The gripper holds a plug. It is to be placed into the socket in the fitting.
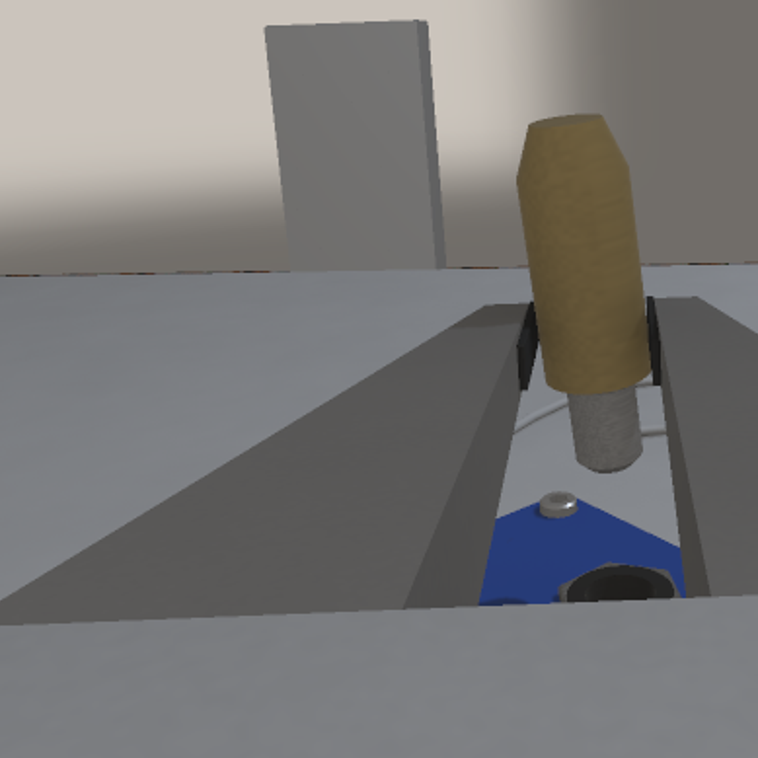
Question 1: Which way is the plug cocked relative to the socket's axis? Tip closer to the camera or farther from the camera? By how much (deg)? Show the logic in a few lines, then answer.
Tip at (610, 462)
30 mm back along its center line: (584, 263)
If it were straight, that would be at (601, 259)
The difference has a component of 2.7 px closer to the camera
At about 1.59 px/mm, that's 2.7 / 1.59 = 1.7 mm
Its top leans asin(1.7 / 30) = 3° that way, so its tip points farther from the camera
Answer: 3 degrees farther
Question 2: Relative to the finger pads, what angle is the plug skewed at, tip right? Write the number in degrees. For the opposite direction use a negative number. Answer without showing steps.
4
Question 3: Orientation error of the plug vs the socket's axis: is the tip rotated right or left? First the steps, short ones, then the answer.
Tip at (610, 462)
30 mm back along its center line: (584, 263)
If it were straight, that would be at (601, 259)
The difference has a component of 17.3 px left
At about 7.29 px/mm, that's 17.3 / 7.29 = 2.4 mm
Its top leans asin(2.4 / 30) = 5° that way, so its tip points right
Answer: Right
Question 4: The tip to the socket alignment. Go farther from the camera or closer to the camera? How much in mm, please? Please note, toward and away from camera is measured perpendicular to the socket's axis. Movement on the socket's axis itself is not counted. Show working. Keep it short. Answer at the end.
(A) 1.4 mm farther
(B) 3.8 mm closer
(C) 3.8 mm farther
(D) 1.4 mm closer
Tip at (610, 462), socket at (620, 593)
Gap along the axis ≈ 18.7 mm
Pushed straight in, it lands at (615, 579)
Its miss has a component of 13.6 px farther from the camera
Scale that way ≈ 3.59 px/mm
Offset = 13.6 / 3.59 = 3.8 mm
Answer: B
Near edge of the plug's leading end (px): (611, 473)
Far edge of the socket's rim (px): (619, 574)
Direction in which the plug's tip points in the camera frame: [0.11, 0.96, 0.27]
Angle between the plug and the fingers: 87 degrees
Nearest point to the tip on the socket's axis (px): (615, 472)
